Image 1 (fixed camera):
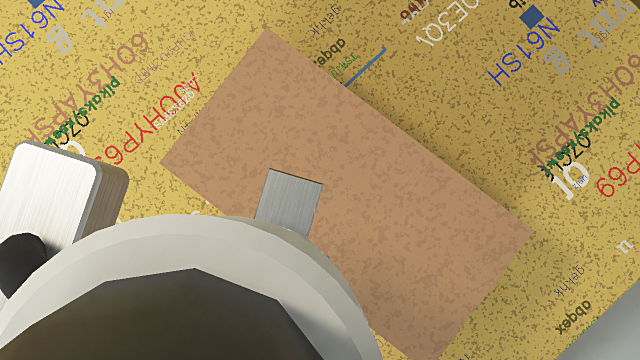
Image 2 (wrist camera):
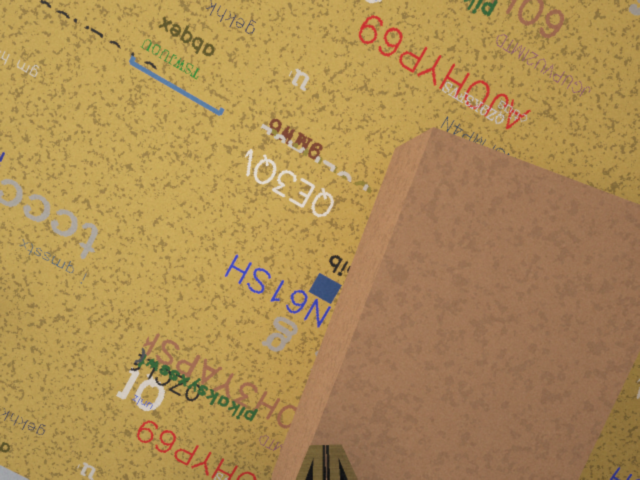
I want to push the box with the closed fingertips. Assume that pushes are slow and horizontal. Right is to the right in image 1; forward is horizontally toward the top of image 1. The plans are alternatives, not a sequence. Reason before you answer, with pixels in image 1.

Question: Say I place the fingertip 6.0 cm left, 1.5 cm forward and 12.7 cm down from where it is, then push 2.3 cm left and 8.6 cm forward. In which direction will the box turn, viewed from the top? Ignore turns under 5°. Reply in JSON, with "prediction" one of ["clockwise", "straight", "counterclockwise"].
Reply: Center of mass: (343, 198)
Path: (209, 243) to (180, 127)
Looking along the push, its line passes 10.2 cm left of the center of mass.
Pushing on the left turns it clockwise.
Answer: {"prediction": "clockwise"}

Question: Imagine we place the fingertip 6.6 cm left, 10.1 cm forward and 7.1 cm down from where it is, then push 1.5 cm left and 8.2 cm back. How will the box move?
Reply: Center of mass: (343, 198)
Path: (185, 113) to (160, 239)
Looking along the push, its line passes 11.1 cm right of the center of mass.
Pushing on the right turns it counterclockwise.
Answer: It slides, and turns counterclockwise by about 20° (seen from above).

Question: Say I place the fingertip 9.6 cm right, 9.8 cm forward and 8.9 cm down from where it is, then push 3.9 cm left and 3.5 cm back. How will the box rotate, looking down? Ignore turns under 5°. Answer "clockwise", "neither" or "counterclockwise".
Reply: Center of mass: (343, 198)
Path: (430, 122) to (373, 174)
Looking along the push, its line passes 0.2 cm left of the center of mass.
That leaves almost no lever to turn it.
Answer: neither

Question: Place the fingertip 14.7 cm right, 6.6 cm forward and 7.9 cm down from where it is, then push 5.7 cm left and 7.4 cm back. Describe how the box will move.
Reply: Center of mass: (343, 198)
Path: (509, 168) to (424, 281)
Looking along the push, its line passes 7.4 cm left of the center of mass.
Pushing on the left turns it clockwise.
Answer: It slides, and turns clockwise by about 30° (seen from above).

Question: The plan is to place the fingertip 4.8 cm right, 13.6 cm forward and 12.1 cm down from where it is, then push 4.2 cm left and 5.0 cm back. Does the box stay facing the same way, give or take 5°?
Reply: Center of mass: (343, 198)
Path: (355, 78) to (298, 145)
Looking along the push, its line passes 5.0 cm right of the center of mass.
Pushing on the right turns it counterclockwise.
Answer: No
